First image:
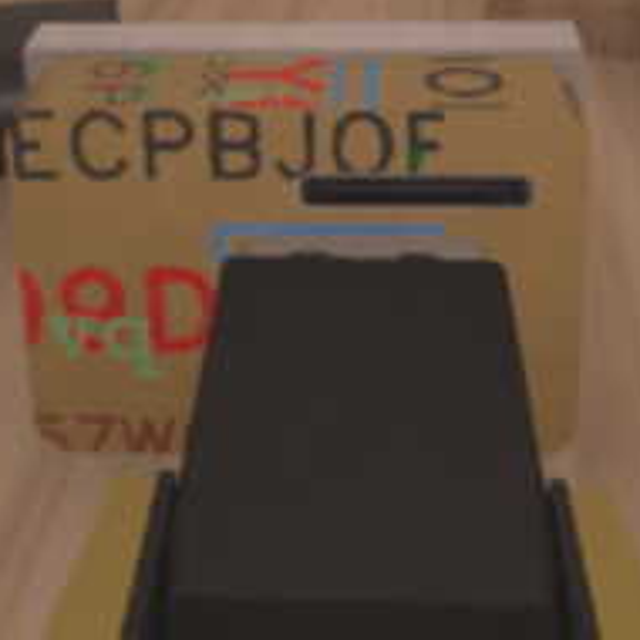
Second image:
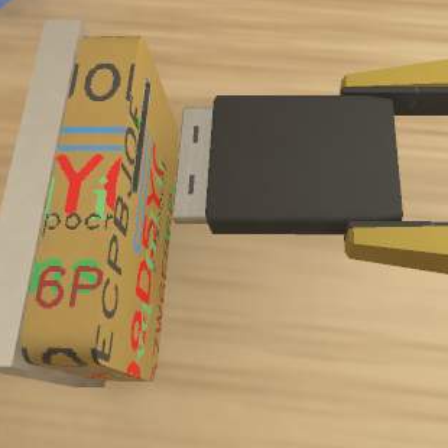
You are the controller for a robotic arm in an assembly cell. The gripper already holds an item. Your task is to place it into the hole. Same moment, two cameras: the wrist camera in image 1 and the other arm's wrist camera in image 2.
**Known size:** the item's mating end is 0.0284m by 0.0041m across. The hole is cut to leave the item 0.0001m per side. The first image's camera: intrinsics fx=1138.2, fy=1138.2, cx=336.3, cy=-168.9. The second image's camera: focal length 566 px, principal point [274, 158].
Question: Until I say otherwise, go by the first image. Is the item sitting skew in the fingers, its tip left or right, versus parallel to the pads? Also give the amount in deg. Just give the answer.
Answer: 0°
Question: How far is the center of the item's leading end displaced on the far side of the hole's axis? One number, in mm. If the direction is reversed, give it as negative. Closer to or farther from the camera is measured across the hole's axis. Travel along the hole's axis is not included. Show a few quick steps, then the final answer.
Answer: The first image: tip at [363, 251], hole at [415, 191]
The second image: tip at [179, 162], hole at [141, 133]
Let g be the gap along the axis, d the offset away from the first image's camera, and s the offset to the right in the first image
s ≈ -6.4 mm
In the first image it looks 6.3 mm out along the axis: 0.55 g + 0.84 d + 0.03 s = 6.3
In the second image it looks 8.2 mm out along the axis: 0.97 g + 0.23 d + 0.11 s = 8.2
Solving: g = 8.7 mm, d = 2.0 mm
Answer: 2.0
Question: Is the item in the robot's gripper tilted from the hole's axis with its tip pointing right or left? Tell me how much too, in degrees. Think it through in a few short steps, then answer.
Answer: Tip at [363, 251]
30 mm back along its center line: [361, 458]
If it were straight, that would be at [361, 458]
The difference has a component of 0.0 px right
At about 11.05 px/mm, that's 0.0 / 11.05 = 0.0 mm
Its rear end leans asin(0.0 / 30) = 0° that way
Answer: 0°
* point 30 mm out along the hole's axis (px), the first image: [427, 368]
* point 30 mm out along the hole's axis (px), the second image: [273, 133]
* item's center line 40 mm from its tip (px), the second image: [357, 163]
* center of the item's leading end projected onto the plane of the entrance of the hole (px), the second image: [140, 162]
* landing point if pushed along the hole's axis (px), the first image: [363, 207]
